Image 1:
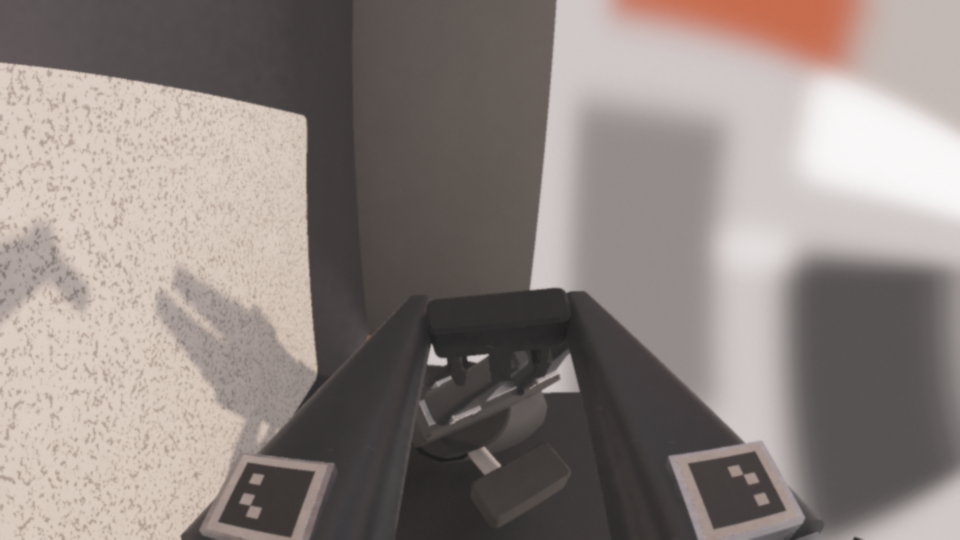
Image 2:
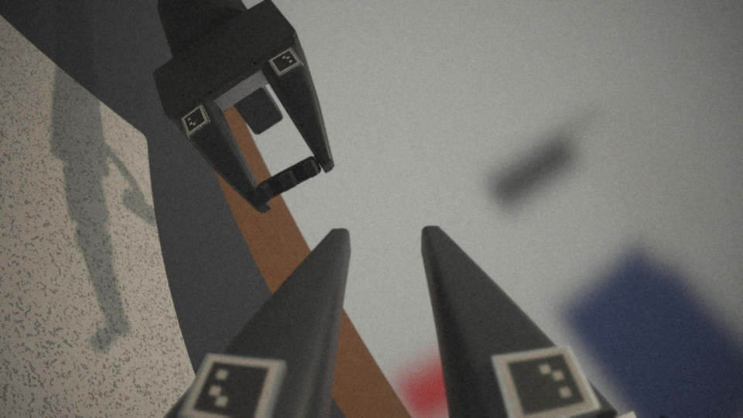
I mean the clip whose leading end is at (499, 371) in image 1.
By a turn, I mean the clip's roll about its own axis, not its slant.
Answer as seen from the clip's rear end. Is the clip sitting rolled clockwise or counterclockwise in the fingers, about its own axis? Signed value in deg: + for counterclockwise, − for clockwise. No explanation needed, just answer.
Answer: 4.9

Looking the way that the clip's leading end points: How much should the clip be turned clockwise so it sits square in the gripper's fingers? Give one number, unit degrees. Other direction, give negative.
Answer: 4.9

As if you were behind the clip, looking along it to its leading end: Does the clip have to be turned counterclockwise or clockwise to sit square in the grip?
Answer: Clockwise

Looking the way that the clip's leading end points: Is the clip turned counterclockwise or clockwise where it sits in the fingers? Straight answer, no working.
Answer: Counterclockwise
